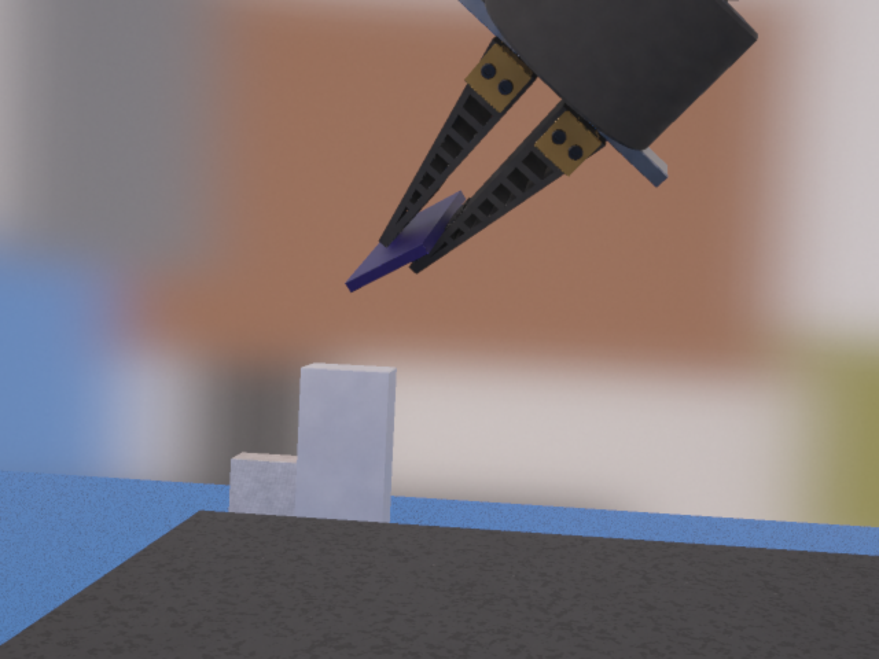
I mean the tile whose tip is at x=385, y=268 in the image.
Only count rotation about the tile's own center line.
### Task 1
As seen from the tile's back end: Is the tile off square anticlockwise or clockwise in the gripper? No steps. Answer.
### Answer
anticlockwise

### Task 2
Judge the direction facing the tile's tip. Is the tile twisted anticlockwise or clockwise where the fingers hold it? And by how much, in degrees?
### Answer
clockwise, 18 degrees

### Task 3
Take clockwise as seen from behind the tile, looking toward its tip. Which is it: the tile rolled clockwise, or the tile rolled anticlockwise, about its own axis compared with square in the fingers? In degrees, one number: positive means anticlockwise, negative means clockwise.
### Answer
18
